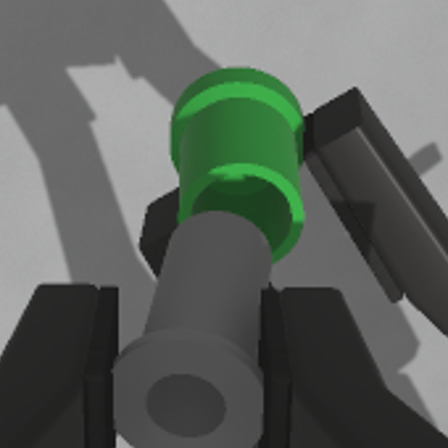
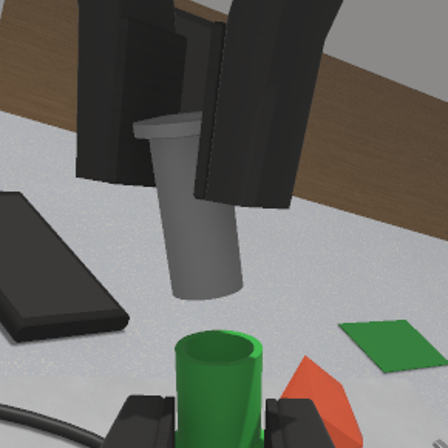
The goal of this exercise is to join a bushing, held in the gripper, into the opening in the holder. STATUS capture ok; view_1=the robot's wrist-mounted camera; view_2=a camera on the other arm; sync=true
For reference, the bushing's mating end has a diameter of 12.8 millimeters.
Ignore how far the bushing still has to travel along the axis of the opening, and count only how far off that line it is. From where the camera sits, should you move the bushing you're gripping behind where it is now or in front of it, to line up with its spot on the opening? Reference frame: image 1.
Behind

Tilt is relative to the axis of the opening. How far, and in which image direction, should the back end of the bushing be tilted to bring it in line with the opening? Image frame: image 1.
7.6° to the right

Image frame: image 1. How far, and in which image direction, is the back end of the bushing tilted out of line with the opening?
7.6° to the left
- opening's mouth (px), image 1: (241, 219)
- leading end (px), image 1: (219, 256)
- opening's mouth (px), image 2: (218, 347)
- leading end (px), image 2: (207, 289)
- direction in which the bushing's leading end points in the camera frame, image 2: [0.10, 0.89, 0.44]
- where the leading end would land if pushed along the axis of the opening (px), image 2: (208, 342)
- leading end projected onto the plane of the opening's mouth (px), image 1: (219, 213)
